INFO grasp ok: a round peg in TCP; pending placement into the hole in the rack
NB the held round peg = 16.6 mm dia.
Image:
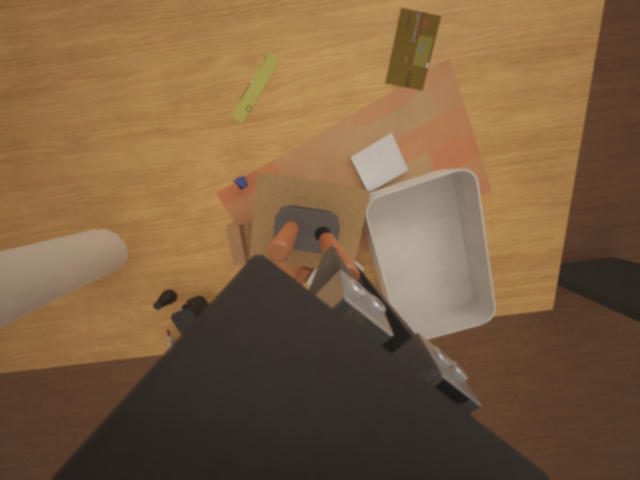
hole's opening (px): (322, 234)
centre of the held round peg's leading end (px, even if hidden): (326, 240)
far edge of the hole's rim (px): (323, 242)
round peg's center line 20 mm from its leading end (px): (329, 245)
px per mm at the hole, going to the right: 0.9
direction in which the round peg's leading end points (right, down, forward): [-0.10, -0.23, 0.97]
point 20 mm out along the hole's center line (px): (323, 239)
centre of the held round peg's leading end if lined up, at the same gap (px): (322, 236)
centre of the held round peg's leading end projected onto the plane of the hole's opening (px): (326, 238)

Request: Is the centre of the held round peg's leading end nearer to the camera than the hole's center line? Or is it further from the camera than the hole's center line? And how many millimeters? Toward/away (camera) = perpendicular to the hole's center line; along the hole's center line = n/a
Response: further, 4.2 mm

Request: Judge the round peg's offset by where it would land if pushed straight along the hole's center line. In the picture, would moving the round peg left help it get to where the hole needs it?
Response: Yes

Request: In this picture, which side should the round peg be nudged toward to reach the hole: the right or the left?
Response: It should be nudged toward the left.
